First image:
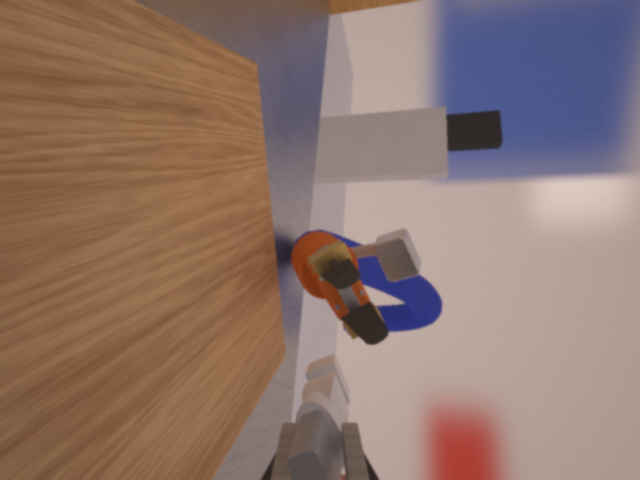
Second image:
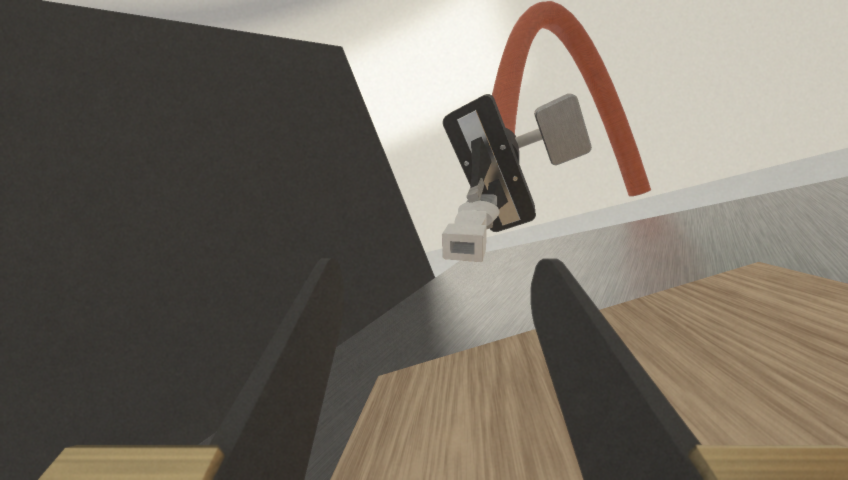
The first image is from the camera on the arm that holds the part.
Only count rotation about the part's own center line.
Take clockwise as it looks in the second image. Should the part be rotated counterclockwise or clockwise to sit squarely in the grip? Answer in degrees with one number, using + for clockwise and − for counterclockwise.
-23

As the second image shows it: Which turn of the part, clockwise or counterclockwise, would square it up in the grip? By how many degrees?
23 degrees counterclockwise

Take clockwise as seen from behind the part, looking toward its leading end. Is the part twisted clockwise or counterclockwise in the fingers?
counterclockwise
